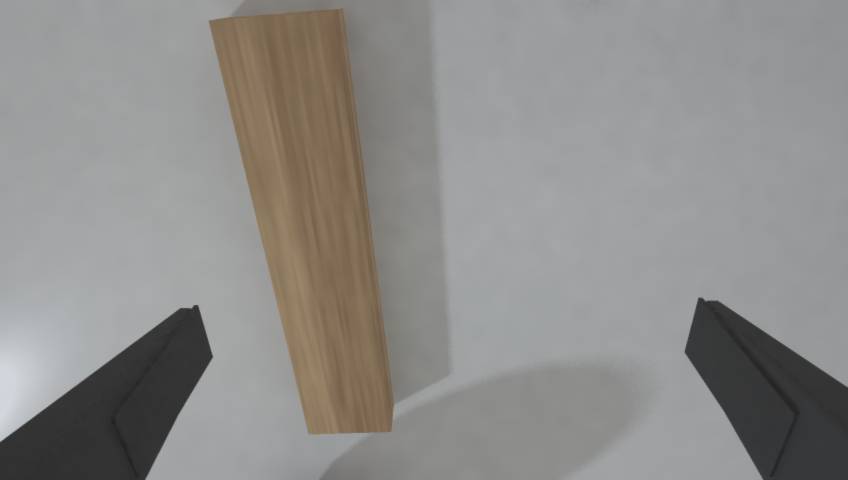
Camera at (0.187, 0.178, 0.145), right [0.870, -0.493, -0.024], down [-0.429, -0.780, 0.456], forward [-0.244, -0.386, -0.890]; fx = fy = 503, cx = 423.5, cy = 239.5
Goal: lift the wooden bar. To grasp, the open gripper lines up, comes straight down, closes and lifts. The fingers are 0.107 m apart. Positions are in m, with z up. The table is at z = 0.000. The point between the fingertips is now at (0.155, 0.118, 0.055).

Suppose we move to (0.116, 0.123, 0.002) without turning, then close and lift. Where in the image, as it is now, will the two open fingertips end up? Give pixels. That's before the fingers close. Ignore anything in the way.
(169, 269) and (492, 263)

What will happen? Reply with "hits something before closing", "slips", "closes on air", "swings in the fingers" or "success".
success
